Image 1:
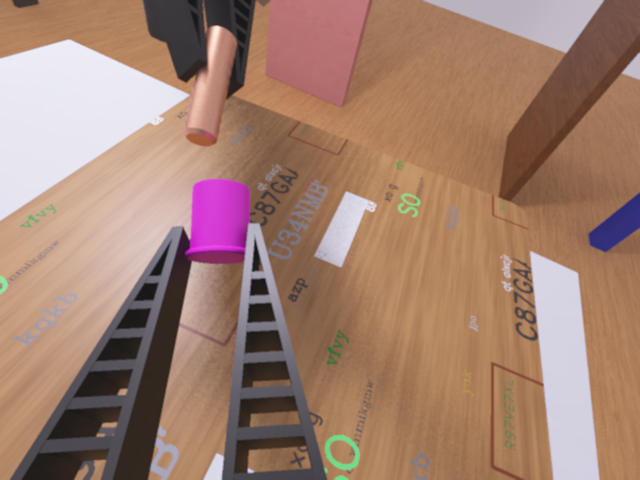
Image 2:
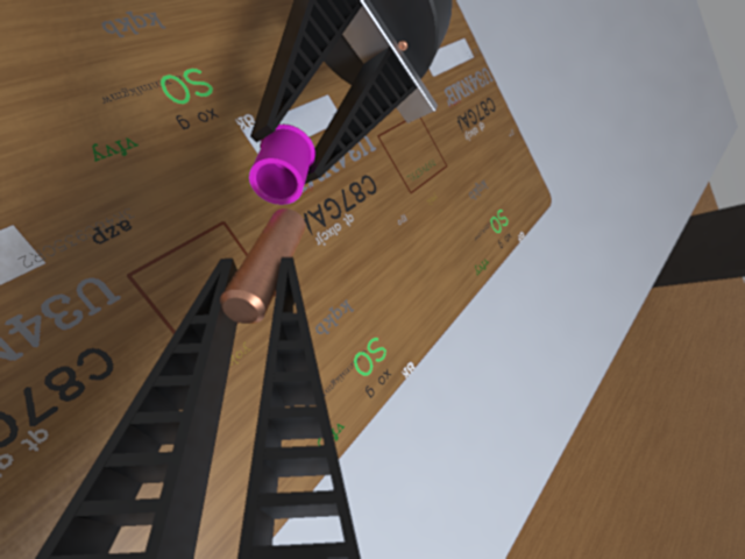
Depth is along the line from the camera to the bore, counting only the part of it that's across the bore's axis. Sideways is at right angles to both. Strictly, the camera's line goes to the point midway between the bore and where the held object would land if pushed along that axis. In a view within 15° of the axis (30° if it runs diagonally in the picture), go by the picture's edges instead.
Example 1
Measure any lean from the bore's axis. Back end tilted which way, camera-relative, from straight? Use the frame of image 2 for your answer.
Toward the camera.

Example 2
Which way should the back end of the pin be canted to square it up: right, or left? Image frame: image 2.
It should be canted right.

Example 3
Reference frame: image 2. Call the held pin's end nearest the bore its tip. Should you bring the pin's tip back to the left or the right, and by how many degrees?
The left, 7.8°

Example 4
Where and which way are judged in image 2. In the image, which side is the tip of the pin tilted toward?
Right

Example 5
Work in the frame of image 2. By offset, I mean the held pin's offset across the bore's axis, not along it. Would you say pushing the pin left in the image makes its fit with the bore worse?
No
